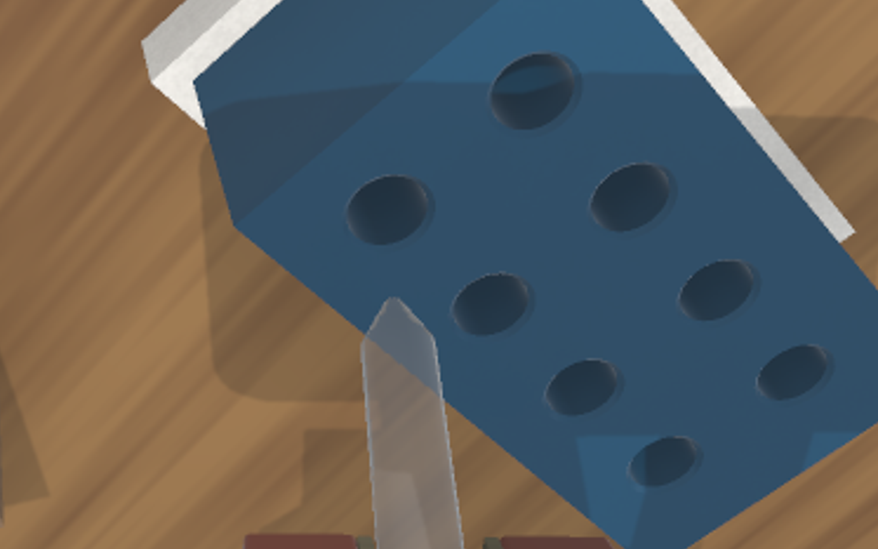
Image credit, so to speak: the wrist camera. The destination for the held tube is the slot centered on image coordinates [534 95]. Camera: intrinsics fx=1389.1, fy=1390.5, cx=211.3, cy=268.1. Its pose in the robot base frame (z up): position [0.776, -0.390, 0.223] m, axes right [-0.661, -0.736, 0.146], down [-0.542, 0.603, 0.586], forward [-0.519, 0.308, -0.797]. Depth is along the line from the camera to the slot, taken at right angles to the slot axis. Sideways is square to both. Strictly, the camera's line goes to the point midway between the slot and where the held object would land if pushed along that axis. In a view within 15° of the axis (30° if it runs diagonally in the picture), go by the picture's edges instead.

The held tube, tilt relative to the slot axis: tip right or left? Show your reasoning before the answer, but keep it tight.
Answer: Tip at (393, 304)
30 mm back along its center line: (415, 510)
If it were straight, that would be at (472, 495)
The difference has a component of 56.4 px left
At about 10.46 px/mm, that's 56.4 / 10.46 = 5.4 mm
Its rear end leans asin(5.4 / 30) = 10° that way, so its tip points right
Answer: right
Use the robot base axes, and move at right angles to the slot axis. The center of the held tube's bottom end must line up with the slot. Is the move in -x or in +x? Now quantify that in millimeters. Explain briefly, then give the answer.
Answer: Move right ≈ 24.3 mm, along [-0.23, -0.97, 0.00]
Move away from the camera ≈ -10.1 mm, along [-0.97, 0.23, 0.00]
x: 24.3 × -0.23 + -10.1 × -0.97 = 4.2 mm
Answer: +x, 4.2 mm
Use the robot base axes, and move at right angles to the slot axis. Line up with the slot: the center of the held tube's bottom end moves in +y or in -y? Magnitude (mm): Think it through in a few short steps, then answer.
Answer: Move right ≈ 24.3 mm, along [-0.23, -0.97, 0.00]
Move away from the camera ≈ -10.1 mm, along [-0.97, 0.23, 0.00]
y: 24.3 × -0.97 + -10.1 × 0.23 = -25.9 mm
Answer: -y, 25.9 mm
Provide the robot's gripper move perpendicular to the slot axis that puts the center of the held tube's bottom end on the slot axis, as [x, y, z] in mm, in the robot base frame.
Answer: [4.2, -25.9, 0.0]
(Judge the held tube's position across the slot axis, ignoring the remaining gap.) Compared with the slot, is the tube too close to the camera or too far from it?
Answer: Too far
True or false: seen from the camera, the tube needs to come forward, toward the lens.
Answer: True
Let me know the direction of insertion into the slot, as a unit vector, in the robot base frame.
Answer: [0.00, 0.00, -1.00]
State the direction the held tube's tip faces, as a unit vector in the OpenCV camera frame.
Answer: [0.03, -0.64, 0.77]
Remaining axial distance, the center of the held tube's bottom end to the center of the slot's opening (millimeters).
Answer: 8.7 mm
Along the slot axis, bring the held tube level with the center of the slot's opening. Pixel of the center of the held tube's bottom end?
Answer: (374, 259)
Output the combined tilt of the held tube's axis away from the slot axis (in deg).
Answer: 11°
